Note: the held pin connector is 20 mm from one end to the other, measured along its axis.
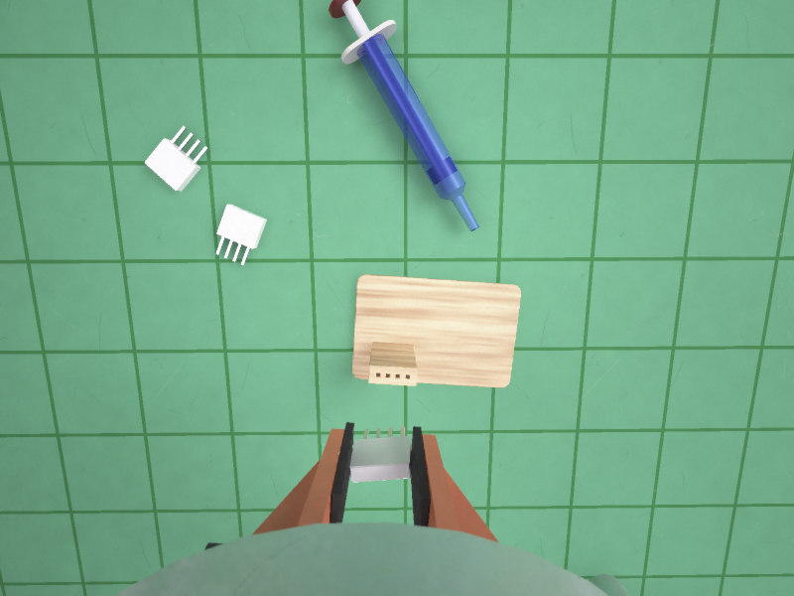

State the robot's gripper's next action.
Tilt the held pin connector's rear end 2° to the right and 2° toward the viewer, pivoting on its tip. Turn it 10° clockwise, as seen from its rear end. Shift the held pin connector 2.2 mm to the right and 4.8 mm toward the viewer. Then slide it straight in.

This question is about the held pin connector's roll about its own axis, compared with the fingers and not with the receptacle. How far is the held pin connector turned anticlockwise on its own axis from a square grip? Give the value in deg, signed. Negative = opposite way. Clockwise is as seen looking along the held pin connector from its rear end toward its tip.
10
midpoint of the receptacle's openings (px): (392, 376)
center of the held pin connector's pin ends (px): (384, 429)
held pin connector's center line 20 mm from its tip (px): (380, 472)
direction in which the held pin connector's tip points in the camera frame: [0.03, -0.24, 0.97]
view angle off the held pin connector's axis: 31°
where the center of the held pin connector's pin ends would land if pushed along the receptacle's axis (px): (386, 388)
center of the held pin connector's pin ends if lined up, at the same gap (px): (392, 413)
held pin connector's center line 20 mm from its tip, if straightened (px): (383, 469)
